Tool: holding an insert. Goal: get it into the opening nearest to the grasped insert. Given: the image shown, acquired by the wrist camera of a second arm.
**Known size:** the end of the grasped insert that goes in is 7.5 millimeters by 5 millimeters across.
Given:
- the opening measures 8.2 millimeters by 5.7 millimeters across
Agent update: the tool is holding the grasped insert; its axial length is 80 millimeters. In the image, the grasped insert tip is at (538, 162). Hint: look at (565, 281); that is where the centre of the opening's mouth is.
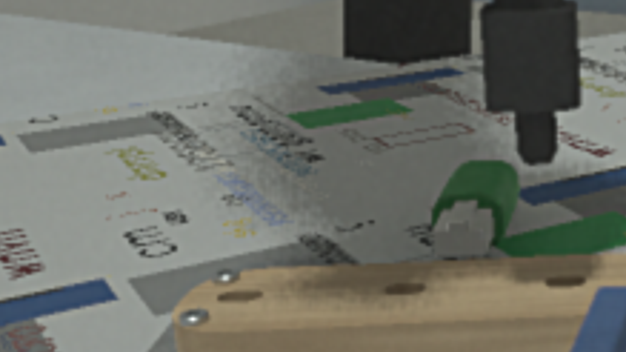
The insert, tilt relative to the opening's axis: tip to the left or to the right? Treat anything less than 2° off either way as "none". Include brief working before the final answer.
Tip at (538, 162)
20 mm back along its center line: (531, 54)
If it were straight, that would be at (531, 54)
The difference has a component of 0.0 px to the left
At about 5.73 px/mm, that's 0.0 / 5.73 = 0.0 mm
Its rear end leans asin(0.0 / 20) = 0° that way
Answer: none

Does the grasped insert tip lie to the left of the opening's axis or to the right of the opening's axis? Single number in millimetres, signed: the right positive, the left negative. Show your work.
Tip at (538, 162), opening at (565, 281)
Gap along the axis ≈ 25.9 mm
Pushed straight in, it lands at (545, 294)
Its miss has a component of 20.2 px to the left
Scale that way ≈ 5.34 px/mm
Offset = 20.2 / 5.34 = 3.8 mm
Answer: -3.8

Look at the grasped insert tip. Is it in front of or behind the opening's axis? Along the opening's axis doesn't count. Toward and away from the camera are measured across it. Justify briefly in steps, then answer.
Tip at (538, 162), opening at (565, 281)
Gap along the axis ≈ 25.9 mm
Pushed straight in, it lands at (545, 294)
Its miss has a component of 11.6 px toward the viewer
Scale that way ≈ 2.01 px/mm
Offset = 11.6 / 2.01 = 5.8 mm
Answer: In front

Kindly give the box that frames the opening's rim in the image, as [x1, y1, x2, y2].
[544, 275, 586, 287]

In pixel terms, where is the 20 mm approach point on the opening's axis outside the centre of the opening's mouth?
(560, 182)

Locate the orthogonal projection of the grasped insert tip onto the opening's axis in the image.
(558, 152)
